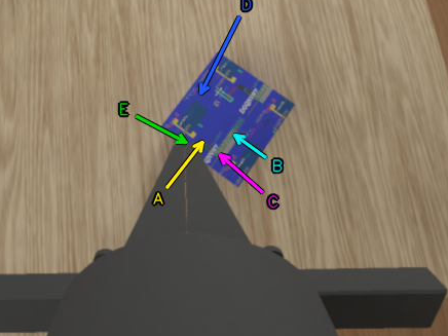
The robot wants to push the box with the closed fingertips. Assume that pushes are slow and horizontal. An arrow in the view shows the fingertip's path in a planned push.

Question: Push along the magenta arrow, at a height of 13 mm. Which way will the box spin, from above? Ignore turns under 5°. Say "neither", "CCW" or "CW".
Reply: CW
